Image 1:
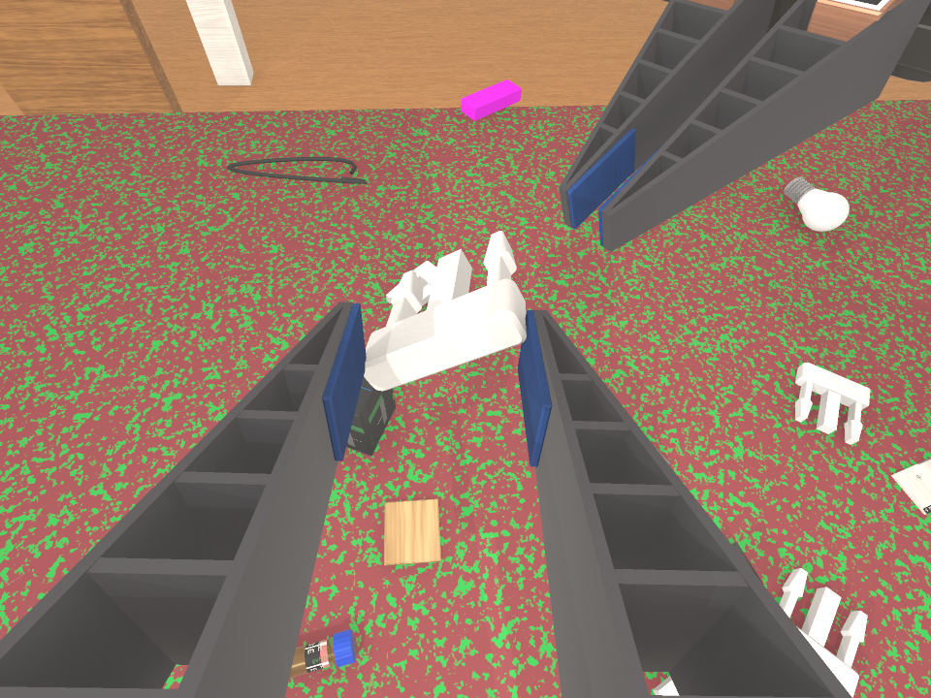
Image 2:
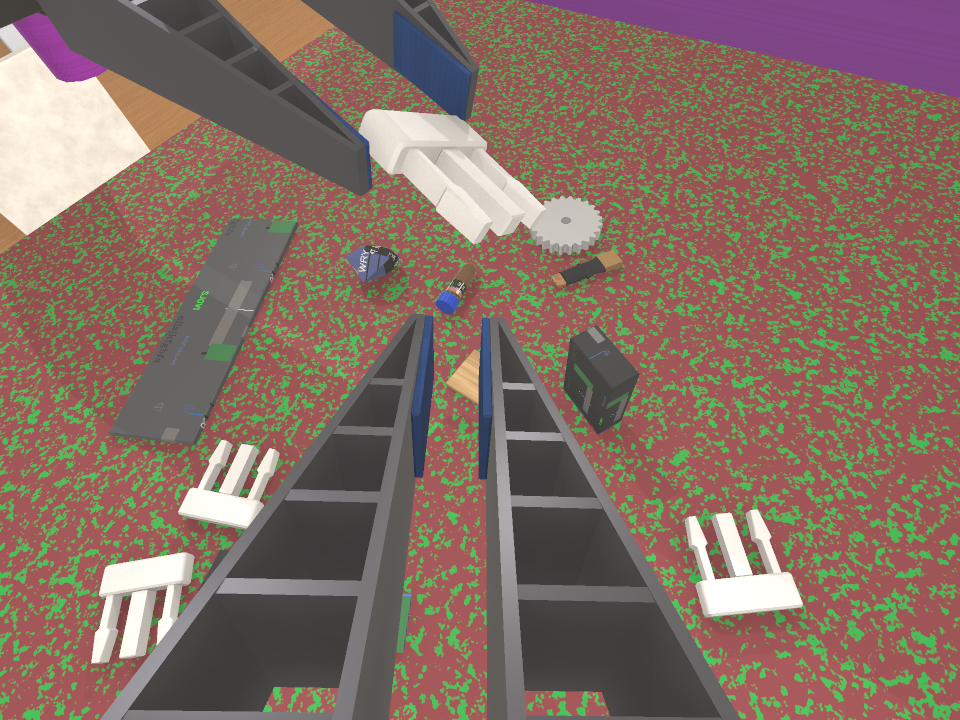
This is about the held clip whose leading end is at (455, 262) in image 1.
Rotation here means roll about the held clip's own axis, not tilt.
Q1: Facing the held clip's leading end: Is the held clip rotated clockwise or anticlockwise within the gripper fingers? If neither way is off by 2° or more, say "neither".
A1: Clockwise
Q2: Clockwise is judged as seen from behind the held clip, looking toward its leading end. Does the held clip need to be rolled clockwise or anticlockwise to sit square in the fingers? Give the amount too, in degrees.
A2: Clockwise, 31°
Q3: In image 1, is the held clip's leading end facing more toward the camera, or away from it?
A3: Away
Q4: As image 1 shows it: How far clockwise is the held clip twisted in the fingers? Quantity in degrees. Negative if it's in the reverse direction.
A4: -31
